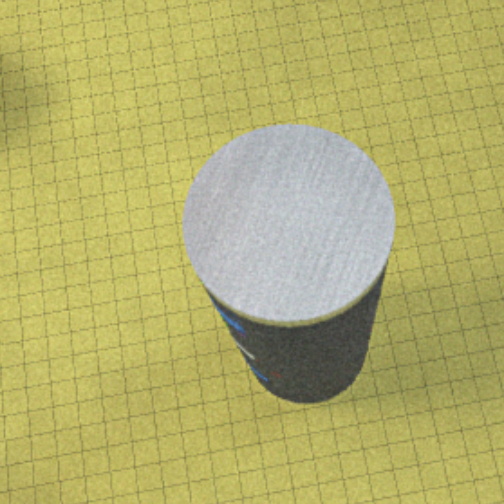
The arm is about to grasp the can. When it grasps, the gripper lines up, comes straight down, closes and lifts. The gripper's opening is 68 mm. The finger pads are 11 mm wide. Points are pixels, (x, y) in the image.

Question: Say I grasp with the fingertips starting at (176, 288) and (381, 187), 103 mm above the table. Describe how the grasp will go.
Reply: It's held firmly, and lifts cleanly.
